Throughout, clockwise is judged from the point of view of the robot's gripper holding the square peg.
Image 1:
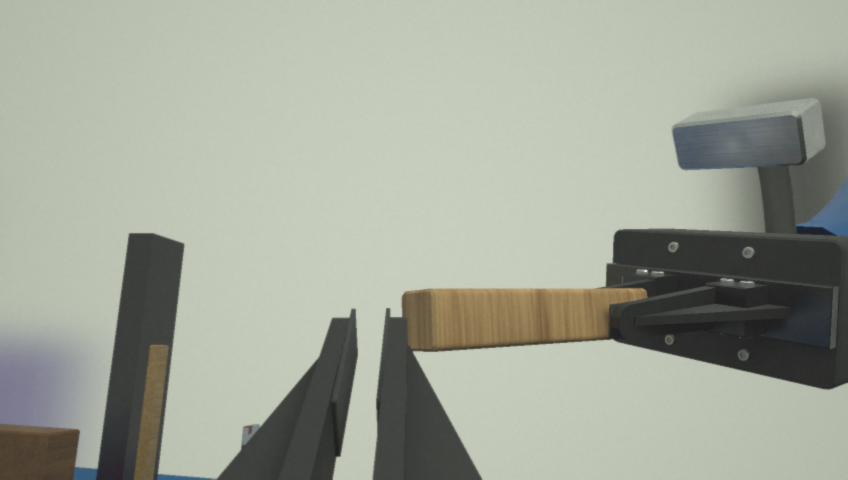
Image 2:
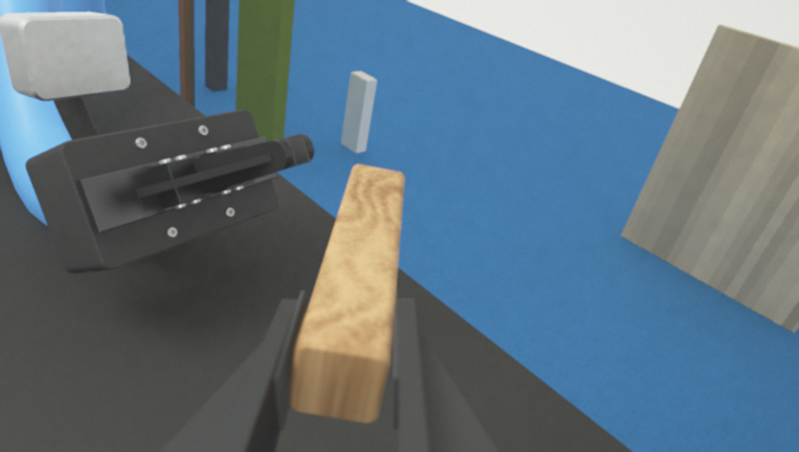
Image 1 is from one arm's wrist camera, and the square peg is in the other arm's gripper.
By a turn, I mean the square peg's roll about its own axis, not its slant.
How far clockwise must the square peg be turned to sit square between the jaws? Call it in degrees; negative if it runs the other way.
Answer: -11
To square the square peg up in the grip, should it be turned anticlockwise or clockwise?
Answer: anticlockwise
